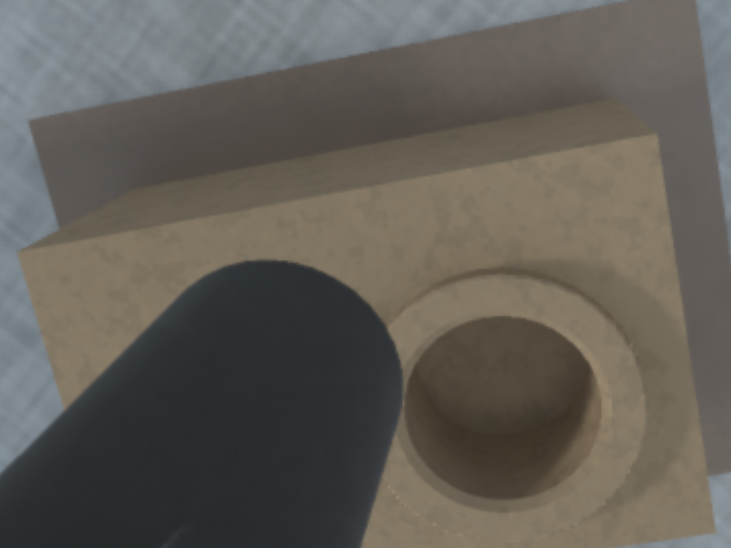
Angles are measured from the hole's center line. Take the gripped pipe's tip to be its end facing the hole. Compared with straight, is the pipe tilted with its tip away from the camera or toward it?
It's tilted with its tip toward the camera.
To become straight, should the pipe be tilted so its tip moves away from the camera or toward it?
It should be tilted so its tip moves away from the camera.
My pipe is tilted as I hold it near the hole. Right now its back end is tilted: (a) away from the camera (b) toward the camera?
a
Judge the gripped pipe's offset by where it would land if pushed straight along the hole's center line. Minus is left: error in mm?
-29.2 mm
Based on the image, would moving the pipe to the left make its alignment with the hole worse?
Yes
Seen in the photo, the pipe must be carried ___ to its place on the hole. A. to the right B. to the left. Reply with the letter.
A
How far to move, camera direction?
13.8 mm away from the camera.
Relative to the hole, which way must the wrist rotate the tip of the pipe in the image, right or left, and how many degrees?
Left, 1.8 degrees
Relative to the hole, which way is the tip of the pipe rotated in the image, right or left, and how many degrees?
Right, 1.8 degrees
